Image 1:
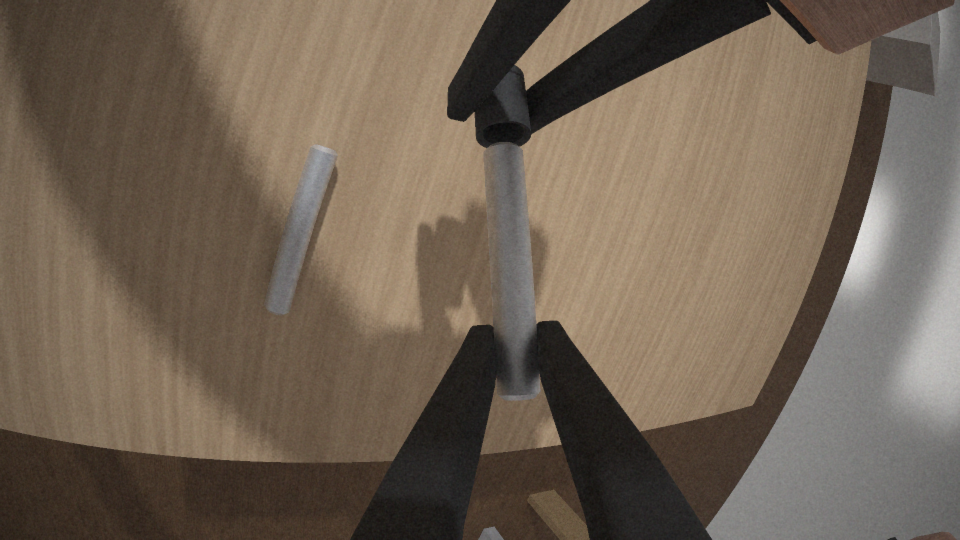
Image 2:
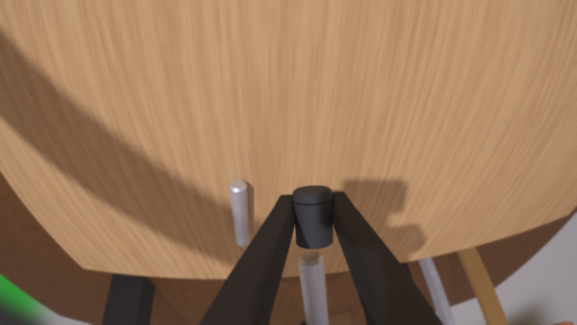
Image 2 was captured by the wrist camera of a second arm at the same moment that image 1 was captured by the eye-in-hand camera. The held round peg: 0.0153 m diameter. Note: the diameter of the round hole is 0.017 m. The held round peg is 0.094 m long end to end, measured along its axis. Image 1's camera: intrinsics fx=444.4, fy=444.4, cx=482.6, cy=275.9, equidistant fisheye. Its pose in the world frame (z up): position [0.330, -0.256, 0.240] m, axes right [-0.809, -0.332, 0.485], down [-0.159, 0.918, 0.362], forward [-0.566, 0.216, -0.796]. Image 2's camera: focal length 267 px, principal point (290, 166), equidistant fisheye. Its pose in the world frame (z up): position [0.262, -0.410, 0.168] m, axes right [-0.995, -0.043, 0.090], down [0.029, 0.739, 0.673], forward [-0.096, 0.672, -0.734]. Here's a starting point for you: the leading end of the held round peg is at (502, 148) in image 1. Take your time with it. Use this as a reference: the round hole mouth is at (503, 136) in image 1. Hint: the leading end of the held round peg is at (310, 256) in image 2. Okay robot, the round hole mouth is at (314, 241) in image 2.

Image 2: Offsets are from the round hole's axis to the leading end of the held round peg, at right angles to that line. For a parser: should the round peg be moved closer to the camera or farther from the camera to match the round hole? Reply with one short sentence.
It should be moved farther from the camera.
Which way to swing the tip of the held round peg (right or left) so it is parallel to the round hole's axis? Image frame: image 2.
Right
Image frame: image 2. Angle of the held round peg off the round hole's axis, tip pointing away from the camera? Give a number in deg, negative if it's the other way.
-5
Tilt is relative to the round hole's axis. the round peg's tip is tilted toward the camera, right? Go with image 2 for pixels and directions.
yes
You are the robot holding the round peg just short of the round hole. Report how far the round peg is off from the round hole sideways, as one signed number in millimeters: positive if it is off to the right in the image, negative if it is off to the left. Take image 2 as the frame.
-3 mm
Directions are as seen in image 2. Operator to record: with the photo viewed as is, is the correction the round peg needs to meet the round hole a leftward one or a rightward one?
Rightward
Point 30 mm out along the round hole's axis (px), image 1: (509, 203)
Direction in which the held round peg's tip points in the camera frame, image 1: [-0.05, -0.99, 0.15]
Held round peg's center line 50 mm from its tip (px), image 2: (316, 314)
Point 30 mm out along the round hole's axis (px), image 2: (316, 283)
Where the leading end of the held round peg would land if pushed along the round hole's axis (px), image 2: (309, 243)
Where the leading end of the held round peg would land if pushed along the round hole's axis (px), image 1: (501, 130)
